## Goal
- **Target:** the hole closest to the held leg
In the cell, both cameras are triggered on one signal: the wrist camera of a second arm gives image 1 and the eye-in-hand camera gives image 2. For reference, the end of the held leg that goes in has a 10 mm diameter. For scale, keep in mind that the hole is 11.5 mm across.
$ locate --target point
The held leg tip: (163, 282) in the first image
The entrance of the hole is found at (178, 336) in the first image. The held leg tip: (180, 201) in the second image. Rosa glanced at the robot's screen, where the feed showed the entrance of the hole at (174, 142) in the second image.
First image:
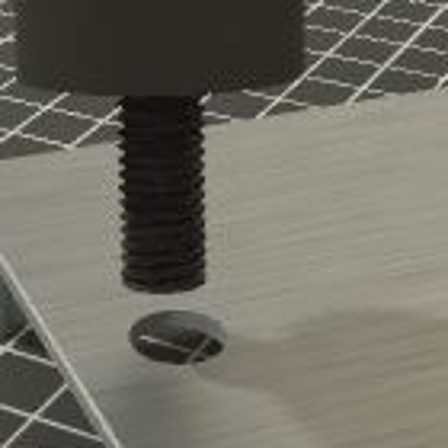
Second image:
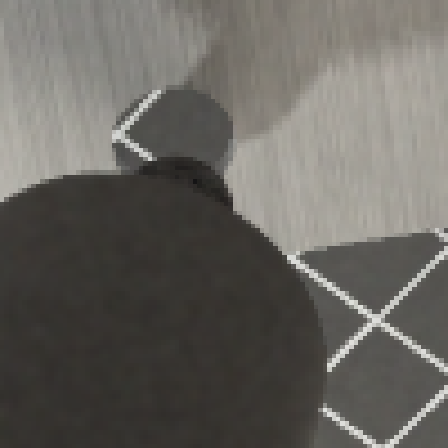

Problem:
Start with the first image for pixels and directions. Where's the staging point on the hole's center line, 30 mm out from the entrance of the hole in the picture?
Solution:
(183, 100)

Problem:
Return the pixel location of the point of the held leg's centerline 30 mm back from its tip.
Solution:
(159, 18)

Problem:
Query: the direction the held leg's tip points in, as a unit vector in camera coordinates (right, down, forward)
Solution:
[0.03, 0.97, 0.23]

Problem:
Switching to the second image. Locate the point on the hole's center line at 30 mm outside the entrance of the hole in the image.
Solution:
(207, 329)

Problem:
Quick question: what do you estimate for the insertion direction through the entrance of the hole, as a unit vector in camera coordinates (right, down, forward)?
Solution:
[-0.01, -0.38, 0.93]

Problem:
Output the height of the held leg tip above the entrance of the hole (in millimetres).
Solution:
7.4 mm

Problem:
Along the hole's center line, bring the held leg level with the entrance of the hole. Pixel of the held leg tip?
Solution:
(173, 159)

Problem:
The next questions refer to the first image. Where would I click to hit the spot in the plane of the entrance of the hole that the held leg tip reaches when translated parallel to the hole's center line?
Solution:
(162, 337)

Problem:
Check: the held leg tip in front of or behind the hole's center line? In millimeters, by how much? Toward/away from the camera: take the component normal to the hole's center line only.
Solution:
In front, 0.3 mm

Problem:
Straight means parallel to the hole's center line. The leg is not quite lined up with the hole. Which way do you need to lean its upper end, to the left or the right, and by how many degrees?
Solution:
To the right, 2°

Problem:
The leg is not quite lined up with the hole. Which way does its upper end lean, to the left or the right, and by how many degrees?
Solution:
To the left, 2°

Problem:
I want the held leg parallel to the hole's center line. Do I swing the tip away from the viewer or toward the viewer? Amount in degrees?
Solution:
Away, 15°

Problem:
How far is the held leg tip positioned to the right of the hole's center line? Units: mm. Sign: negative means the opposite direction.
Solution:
-1.8

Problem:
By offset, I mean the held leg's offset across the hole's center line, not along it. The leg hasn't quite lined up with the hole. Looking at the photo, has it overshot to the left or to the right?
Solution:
It has overshot to the left.

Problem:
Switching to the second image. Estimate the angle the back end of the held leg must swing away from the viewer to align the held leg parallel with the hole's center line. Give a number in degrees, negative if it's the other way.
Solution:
+4

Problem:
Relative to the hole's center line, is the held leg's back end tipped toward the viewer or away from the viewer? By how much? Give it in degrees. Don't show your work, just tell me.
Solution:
Toward, 4°
